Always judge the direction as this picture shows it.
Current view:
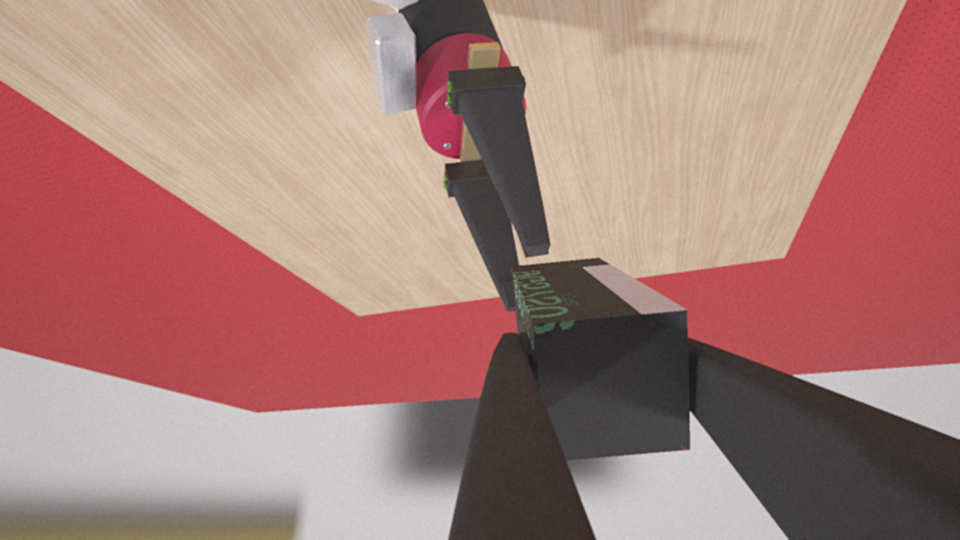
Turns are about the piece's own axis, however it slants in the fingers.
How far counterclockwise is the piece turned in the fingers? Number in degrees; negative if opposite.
6
